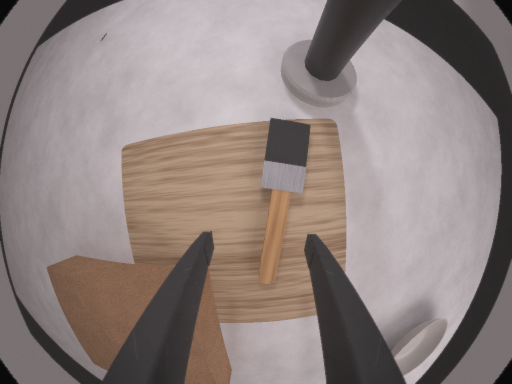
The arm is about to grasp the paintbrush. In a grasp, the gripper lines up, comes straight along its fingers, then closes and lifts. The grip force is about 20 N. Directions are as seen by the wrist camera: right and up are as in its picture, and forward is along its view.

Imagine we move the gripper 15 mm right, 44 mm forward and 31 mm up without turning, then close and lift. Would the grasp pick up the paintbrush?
No.

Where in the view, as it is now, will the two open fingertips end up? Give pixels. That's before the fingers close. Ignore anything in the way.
(238, 196) and (309, 198)

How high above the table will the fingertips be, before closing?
18 mm
